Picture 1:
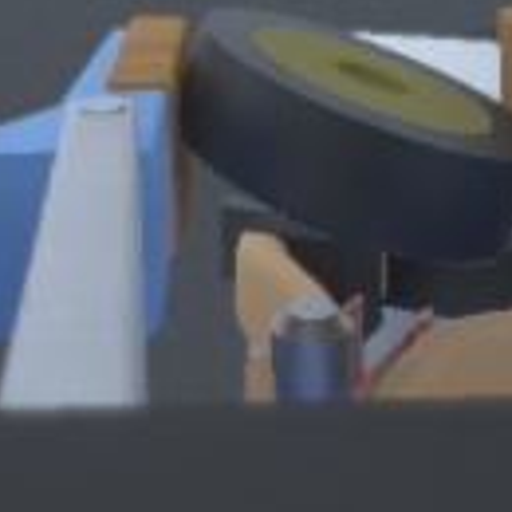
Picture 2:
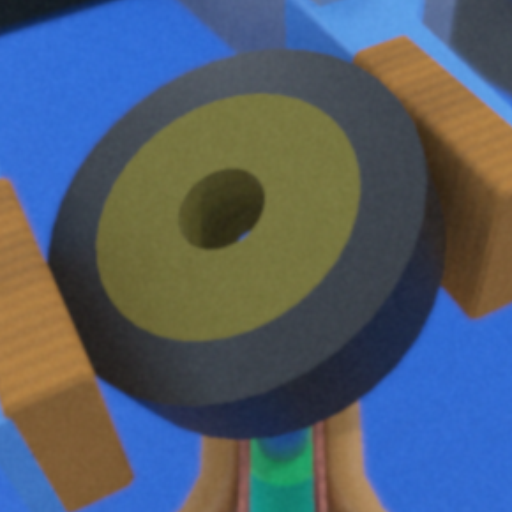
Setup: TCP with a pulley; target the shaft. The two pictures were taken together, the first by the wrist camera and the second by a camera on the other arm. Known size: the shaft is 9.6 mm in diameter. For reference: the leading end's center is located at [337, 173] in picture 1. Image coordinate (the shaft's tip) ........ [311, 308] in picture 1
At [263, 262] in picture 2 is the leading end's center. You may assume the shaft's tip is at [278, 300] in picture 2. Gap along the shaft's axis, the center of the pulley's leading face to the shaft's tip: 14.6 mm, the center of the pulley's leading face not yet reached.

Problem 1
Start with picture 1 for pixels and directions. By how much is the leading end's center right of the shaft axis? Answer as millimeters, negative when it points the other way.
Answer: +3.5

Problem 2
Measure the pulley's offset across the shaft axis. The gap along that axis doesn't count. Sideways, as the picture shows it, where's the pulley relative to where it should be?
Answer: Too far right

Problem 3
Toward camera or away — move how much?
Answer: 3.9 mm toward the camera.

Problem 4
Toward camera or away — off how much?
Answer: 3.9 mm away from the camera.

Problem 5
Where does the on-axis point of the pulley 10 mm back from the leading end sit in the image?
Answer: [365, 95]

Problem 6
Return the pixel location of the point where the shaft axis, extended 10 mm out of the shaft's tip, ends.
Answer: [309, 223]

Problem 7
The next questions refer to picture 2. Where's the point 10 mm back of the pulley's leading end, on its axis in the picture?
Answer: [229, 219]

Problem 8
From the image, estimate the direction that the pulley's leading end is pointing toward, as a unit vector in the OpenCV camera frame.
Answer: [0.37, 0.46, 0.81]

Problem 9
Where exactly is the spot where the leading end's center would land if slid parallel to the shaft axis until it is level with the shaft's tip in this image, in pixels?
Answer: [266, 331]

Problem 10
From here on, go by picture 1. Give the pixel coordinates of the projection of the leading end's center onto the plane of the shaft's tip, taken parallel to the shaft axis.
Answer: [341, 293]
